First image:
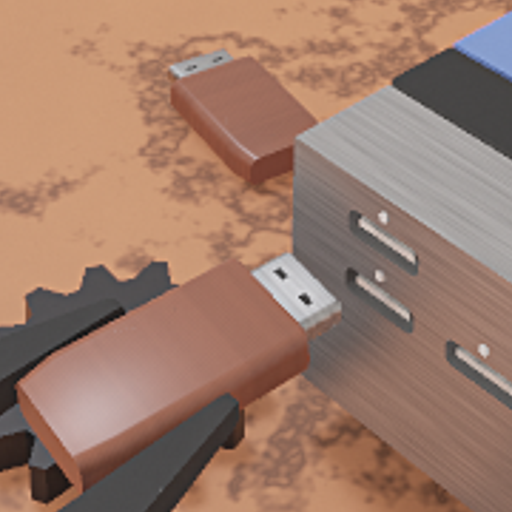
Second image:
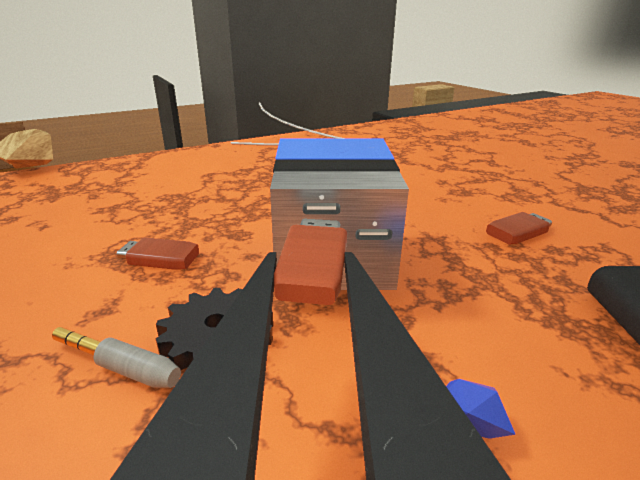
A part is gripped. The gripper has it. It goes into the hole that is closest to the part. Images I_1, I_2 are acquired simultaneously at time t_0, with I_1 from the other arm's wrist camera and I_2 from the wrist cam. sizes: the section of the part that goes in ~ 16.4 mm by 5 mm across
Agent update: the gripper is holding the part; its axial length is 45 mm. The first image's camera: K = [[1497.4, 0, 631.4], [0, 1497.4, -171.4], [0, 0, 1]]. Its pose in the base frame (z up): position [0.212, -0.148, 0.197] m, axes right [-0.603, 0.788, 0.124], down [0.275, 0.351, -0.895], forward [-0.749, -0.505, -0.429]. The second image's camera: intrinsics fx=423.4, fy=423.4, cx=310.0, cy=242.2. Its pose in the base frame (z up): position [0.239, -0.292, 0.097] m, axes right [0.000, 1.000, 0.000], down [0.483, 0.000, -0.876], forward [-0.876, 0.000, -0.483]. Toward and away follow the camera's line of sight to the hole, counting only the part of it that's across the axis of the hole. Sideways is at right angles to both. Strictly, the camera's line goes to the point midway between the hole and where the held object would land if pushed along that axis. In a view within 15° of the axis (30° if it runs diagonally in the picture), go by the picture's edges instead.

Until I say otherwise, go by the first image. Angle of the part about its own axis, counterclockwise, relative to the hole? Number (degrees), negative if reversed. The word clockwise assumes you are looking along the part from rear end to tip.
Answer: 0
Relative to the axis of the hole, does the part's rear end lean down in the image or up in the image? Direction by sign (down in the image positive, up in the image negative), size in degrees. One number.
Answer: -4
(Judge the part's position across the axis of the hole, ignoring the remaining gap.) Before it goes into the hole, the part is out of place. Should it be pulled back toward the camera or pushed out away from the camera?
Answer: Pulled back
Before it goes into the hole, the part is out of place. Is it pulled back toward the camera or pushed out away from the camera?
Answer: Pushed out
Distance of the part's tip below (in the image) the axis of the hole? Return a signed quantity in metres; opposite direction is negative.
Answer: -0.0003
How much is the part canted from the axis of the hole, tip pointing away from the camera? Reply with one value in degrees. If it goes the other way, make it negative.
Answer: -8
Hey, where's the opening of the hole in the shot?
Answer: [383, 242]
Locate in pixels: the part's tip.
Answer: [313, 286]
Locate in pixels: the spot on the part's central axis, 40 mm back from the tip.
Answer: [83, 418]
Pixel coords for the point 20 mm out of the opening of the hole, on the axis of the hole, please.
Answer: [293, 302]
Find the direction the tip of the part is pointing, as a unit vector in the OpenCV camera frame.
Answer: [0.71, -0.29, 0.64]
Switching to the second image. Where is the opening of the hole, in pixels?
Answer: [321, 208]
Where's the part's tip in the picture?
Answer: [320, 224]
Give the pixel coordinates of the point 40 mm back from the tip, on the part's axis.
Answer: [306, 284]
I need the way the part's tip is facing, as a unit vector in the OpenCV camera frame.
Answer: [0.14, -0.55, 0.83]
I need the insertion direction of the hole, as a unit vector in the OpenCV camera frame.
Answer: [0.00, -0.48, 0.88]
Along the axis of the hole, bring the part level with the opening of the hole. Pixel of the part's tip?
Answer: [320, 209]
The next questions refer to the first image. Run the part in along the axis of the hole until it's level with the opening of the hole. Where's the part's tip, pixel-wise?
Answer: [380, 242]
